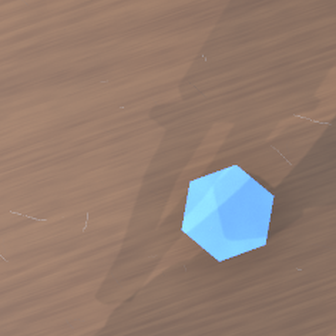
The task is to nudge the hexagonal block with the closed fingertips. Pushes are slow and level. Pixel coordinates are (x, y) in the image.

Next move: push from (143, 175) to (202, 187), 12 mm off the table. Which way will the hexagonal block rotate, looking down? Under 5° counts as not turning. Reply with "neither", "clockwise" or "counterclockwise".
clockwise
